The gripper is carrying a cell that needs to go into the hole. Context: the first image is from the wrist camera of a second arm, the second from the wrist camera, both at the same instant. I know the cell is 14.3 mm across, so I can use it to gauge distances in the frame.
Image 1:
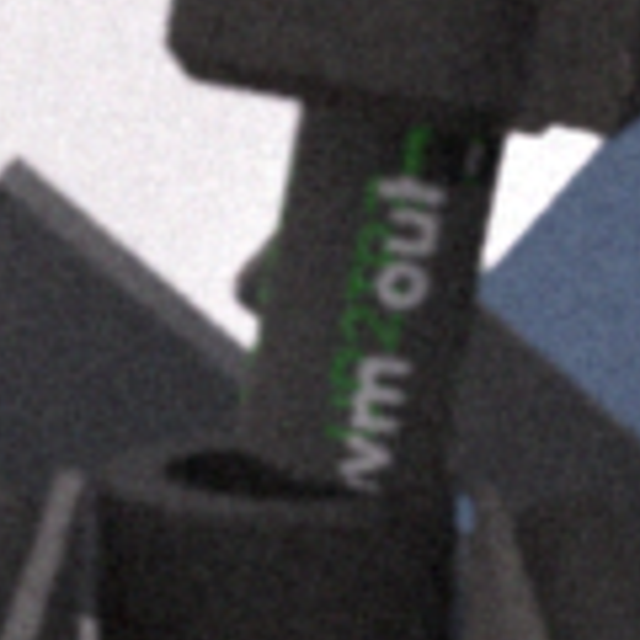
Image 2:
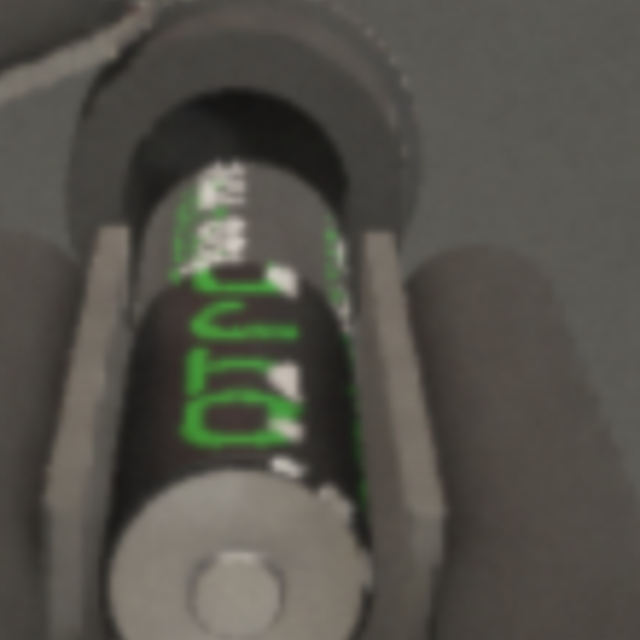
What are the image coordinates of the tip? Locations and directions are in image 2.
(242, 257)
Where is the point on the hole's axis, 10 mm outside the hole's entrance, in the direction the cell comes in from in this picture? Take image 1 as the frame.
(285, 328)
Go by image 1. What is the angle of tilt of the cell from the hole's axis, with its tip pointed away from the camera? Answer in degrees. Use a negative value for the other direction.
1
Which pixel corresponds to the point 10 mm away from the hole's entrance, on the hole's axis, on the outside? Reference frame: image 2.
(228, 226)
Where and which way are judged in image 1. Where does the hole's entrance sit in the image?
(280, 472)
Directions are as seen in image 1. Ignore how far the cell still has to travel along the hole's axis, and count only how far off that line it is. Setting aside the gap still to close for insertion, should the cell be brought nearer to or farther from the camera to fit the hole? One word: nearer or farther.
farther
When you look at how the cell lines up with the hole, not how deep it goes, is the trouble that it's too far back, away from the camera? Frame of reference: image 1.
No
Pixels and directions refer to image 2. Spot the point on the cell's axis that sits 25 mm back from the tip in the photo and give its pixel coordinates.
(240, 394)
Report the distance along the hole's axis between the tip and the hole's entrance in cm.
0.1 cm
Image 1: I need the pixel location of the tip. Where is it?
(337, 462)
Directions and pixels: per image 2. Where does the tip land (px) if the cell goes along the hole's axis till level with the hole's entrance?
(243, 254)
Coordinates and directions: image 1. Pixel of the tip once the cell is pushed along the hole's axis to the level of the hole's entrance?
(336, 477)
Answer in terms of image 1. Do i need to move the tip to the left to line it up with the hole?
yes
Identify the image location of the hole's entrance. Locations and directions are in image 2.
(236, 200)
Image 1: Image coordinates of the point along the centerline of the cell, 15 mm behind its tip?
(379, 247)
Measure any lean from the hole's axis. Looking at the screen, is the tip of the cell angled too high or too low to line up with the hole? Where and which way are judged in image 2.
Too high
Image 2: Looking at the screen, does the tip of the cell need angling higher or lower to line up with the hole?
Lower
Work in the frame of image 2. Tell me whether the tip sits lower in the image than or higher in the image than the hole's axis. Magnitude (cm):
0.4 cm lower
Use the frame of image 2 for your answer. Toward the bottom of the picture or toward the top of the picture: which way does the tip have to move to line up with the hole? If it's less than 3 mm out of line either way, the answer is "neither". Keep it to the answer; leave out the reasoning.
up
